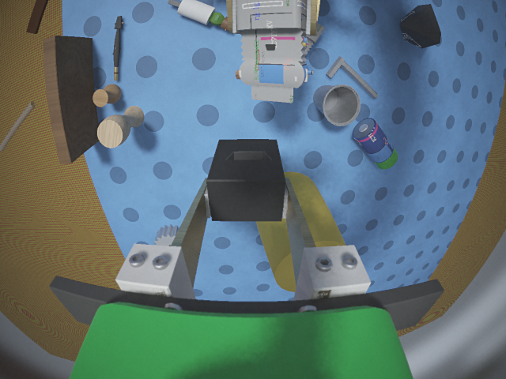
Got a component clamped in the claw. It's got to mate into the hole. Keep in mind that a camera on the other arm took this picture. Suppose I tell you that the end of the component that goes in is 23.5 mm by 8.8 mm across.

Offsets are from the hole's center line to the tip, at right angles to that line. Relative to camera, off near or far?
Far
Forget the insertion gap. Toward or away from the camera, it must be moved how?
Toward the camera
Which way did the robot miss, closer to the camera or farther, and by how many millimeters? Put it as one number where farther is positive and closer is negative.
+12.9 mm
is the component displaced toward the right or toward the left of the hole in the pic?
toward the right
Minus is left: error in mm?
13.6 mm
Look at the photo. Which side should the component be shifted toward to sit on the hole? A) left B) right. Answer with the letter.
A
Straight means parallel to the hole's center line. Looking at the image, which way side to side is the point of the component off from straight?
Right
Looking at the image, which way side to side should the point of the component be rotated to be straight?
Left
